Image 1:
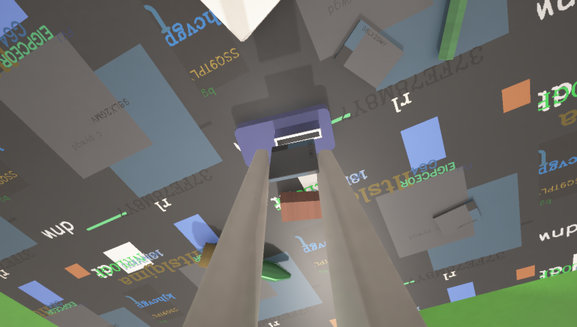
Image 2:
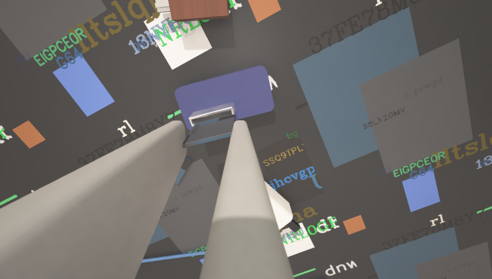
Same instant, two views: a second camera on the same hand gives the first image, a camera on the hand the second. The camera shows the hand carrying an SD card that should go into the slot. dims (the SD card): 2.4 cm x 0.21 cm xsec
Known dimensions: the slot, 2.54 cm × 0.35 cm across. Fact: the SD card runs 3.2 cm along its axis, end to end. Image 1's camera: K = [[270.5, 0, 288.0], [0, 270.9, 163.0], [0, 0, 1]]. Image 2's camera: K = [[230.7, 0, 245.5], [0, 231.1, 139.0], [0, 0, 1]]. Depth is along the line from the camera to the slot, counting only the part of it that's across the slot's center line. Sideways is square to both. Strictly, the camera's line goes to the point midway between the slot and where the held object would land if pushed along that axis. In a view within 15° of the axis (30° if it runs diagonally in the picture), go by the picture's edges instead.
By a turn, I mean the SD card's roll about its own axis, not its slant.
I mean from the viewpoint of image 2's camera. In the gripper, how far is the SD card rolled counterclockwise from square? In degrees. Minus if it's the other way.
14
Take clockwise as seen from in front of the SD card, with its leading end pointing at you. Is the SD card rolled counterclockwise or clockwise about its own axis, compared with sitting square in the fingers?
Clockwise
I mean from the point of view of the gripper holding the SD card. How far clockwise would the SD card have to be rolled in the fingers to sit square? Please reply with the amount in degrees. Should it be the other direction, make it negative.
14
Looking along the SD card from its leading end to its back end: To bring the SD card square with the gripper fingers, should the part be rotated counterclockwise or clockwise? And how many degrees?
14° counterclockwise
